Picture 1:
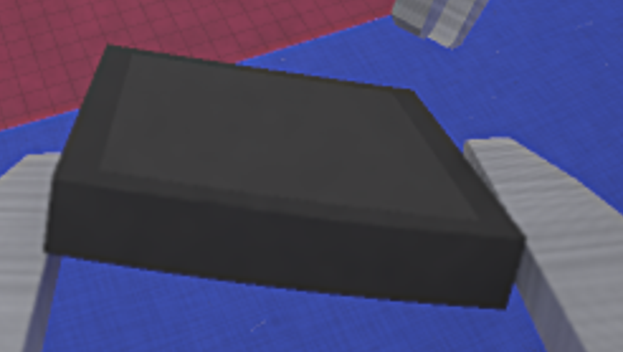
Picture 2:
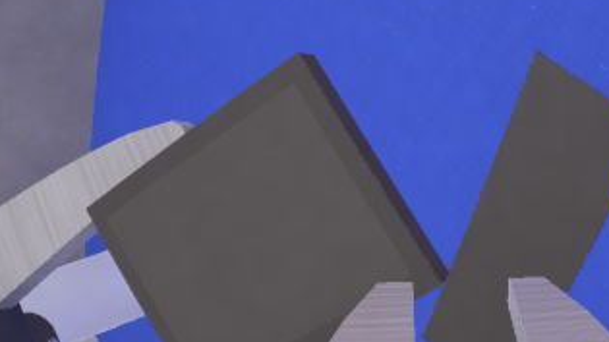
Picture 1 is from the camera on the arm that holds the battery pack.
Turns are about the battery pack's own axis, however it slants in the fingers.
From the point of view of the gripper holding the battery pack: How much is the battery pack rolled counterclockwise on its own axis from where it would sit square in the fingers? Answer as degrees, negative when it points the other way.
-11

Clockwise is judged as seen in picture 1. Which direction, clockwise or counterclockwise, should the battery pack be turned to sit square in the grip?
Counterclockwise

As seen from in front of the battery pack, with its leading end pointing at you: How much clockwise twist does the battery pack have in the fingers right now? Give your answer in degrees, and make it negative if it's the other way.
-11
